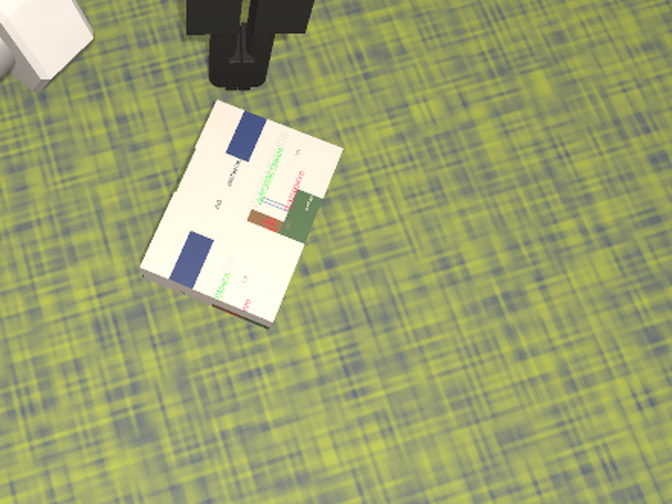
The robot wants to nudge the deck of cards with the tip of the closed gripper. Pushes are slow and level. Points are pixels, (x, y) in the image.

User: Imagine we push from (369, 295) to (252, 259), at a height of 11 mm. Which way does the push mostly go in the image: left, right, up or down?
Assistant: left

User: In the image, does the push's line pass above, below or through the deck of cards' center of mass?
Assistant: Below it

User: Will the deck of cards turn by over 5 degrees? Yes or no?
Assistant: Yes
